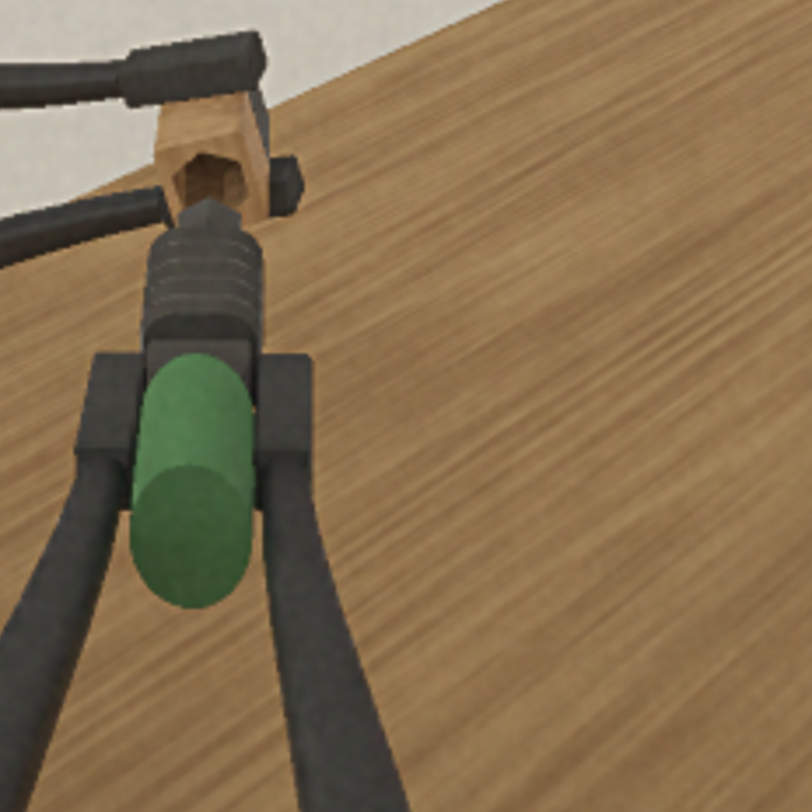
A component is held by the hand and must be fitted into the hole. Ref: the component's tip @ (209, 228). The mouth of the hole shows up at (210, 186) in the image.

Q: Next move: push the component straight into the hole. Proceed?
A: Not yet. Twist the component 15 degrees counterclockwise, as seen from its tail end. Then slide it straight in.
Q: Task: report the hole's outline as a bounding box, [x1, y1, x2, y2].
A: [172, 152, 248, 220]
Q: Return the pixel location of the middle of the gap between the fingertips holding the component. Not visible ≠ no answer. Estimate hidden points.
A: (203, 383)
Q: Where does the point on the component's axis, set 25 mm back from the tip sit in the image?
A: (203, 334)
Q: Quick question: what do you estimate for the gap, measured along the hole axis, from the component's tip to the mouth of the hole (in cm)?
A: 1.13
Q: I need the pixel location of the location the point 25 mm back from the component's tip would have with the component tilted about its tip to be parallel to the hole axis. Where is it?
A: (202, 334)
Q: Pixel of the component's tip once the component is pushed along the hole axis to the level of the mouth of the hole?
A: (212, 186)
